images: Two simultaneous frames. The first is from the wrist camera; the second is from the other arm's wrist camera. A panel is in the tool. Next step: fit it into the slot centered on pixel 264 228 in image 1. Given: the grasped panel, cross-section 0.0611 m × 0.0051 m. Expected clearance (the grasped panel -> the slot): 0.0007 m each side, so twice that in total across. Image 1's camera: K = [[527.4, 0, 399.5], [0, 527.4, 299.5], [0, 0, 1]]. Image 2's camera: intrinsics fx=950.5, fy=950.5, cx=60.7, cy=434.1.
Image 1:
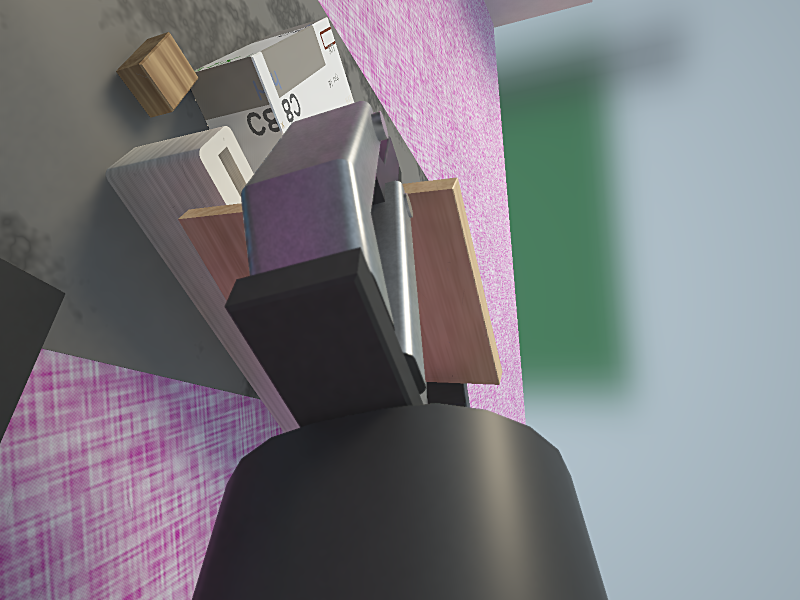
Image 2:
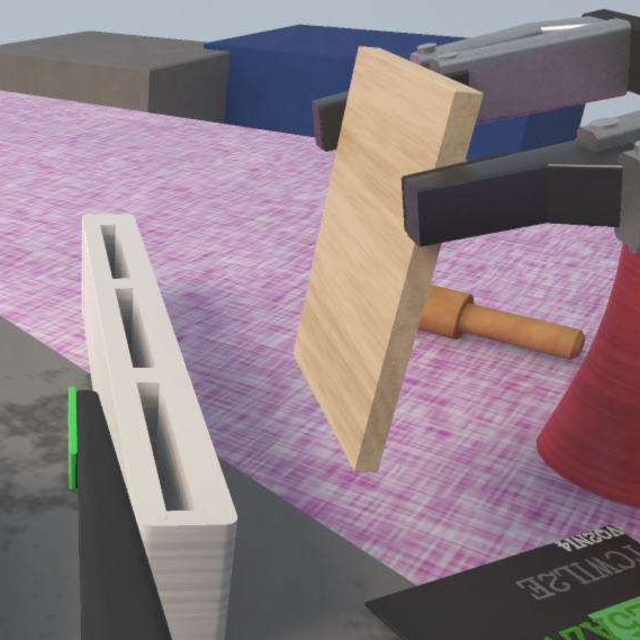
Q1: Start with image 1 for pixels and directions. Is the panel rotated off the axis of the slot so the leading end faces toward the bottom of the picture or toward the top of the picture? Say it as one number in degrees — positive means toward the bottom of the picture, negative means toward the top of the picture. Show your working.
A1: Leading end at (233, 300)
50 mm back along its center line: (379, 296)
If it were straight, that would be at (383, 286)
The difference has a component of 8.9 px toward the bottom of the picture
At about 3.67 px/mm, that's 8.9 / 3.67 = 2.4 mm
Its rear end leans asin(2.4 / 50) = 3° that way, so its leading end points toward the top of the picture
=> -3
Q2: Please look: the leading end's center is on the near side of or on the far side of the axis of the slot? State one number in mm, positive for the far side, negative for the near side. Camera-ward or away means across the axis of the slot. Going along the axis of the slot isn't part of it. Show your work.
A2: Image 1: leading end at (233, 300), slot at (264, 228)
Image 2: leading end at (330, 407), slot at (162, 439)
Let g be the gap along the axis, d the offset away from image 1's camera, and s the offset downward in image 1
s ≈ 22.3 mm
In image 1 it looks -13.0 mm out along the axis: 0.83 g + 0.56 d - 0.04 s = -13.0
In image 2 it looks 39.9 mm across the axis (right is positive): -0.91 d + 0.41 s = 39.9
Solving: g = 8.2 mm, d = -33.8 mm
=> -33.8
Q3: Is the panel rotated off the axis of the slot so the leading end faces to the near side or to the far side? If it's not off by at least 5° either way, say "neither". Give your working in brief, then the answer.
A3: If it were straight, the panel would be seen about 52° from end-on
It's seen about 49° from end-on
Its rear end leans 52 - 49 = 3° to the near side, so its leading end points to the far side
=> neither
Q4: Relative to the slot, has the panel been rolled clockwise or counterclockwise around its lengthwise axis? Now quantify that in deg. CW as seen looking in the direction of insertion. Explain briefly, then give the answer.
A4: Across its leading end, its midline runs from (182, 214) to (274, 369)
Matched to the slot, that would run from (180, 216) to (275, 367)
So it's rolled about 2° clockwise
=> 2° clockwise
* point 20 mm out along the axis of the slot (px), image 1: (311, 221)
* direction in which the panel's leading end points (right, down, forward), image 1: [-0.92, 0.02, 0.40]
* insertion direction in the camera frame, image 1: [-0.93, 0.08, 0.35]
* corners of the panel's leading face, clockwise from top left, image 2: (292, 354), (311, 356), (377, 473), (354, 471)
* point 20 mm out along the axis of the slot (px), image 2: (167, 365)
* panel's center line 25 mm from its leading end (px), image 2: (353, 310)
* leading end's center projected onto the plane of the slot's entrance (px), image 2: (325, 435)
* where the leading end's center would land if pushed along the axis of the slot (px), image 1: (212, 302)
